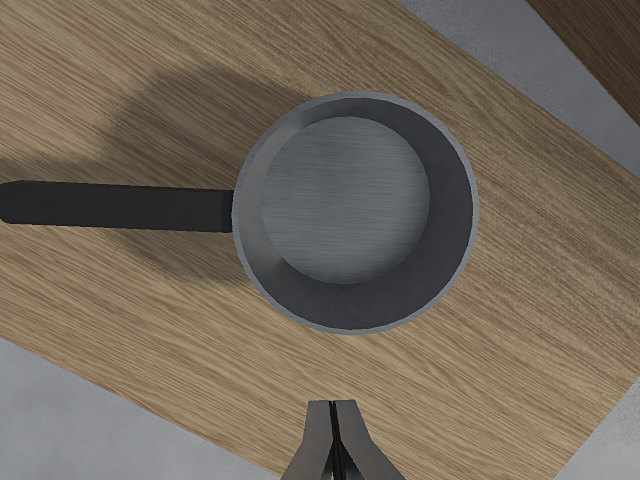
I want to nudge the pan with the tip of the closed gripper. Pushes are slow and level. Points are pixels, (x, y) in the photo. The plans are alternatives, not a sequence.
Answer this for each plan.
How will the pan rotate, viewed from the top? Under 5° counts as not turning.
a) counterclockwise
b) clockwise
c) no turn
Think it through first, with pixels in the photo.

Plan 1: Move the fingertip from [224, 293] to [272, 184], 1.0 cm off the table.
Center of mass: [336, 208]
Looking along the push, its line passes 4.2 cm left of the center of mass.
Pushing on the left turns it clockwise.
Answer: b

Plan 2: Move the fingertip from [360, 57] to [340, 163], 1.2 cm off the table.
Center of mass: [336, 208]
Looking along the push, its line passes 0.2 cm right of the center of mass.
That leaves almost no lever to turn it.
Answer: c

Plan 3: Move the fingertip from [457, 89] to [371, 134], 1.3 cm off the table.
Center of mass: [336, 208]
Looking along the push, its line passes 3.0 cm right of the center of mass.
Pushing on the right turns it counterclockwise.
Answer: a

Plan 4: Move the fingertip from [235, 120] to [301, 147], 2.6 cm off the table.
Center of mass: [336, 208]
Looking along the push, its line passes 2.6 cm left of the center of mass.
Pushing on the left turns it clockwise.
Answer: b

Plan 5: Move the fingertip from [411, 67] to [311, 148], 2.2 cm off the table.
Center of mass: [336, 208]
Looking along the push, its line passes 3.8 cm right of the center of mass.
Pushing on the right turns it counterclockwise.
Answer: a
